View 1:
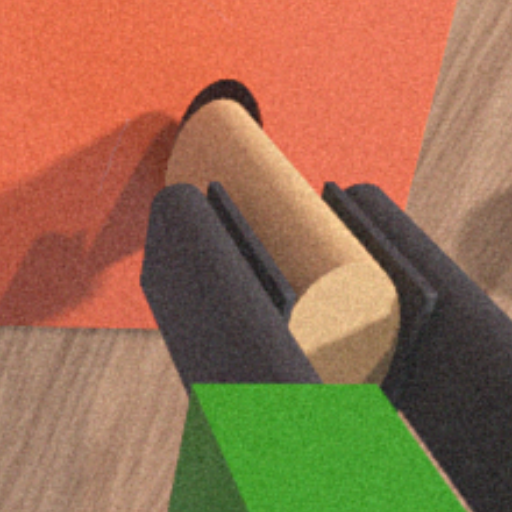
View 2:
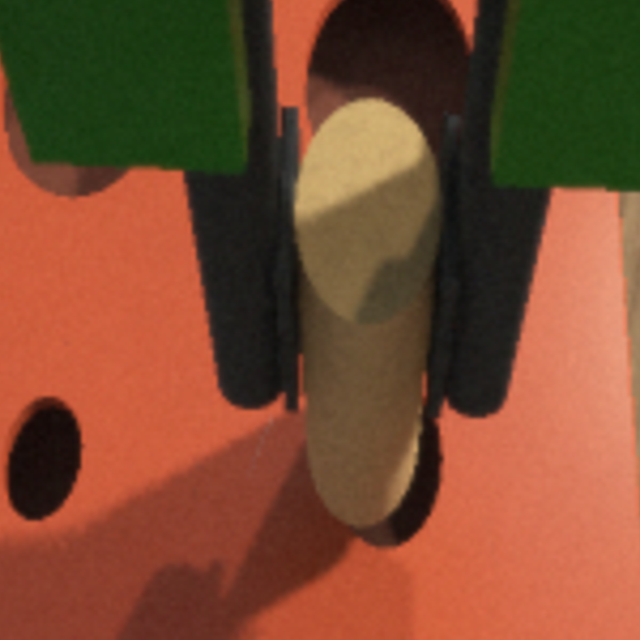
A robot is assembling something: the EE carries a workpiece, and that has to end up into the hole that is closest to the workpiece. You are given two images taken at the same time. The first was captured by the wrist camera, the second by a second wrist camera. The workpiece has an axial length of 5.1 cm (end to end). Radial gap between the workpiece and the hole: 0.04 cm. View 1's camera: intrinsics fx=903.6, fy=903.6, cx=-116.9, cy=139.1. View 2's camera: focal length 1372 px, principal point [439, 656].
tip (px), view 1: [209, 172]
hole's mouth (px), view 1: [216, 153]
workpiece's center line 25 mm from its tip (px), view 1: [260, 247]
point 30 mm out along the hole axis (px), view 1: [269, 230]
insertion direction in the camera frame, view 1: [0.05, -0.40, 0.91]
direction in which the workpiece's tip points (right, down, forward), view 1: [0.00, -0.44, 0.90]
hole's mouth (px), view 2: [386, 457]
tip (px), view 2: [362, 433]
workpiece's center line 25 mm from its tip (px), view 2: [365, 338]
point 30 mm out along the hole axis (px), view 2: [381, 339]
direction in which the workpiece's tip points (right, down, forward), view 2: [-0.07, 0.33, 0.94]
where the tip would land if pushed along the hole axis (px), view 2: [364, 460]
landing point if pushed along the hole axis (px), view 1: [198, 155]
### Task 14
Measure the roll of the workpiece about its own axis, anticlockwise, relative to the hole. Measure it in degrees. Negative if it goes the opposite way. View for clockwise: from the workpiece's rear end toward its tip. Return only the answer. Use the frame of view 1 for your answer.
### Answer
-1
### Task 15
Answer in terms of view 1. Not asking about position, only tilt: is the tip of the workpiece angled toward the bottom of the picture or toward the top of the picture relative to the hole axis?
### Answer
up
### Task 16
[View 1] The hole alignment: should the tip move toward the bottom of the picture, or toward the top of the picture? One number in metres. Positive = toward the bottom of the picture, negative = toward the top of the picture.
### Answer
-0.0005
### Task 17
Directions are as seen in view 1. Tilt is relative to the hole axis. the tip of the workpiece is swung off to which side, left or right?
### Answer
left
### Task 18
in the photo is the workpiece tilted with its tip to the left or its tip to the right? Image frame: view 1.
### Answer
left
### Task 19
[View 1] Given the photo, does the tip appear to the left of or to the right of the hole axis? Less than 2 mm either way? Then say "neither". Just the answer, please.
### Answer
left
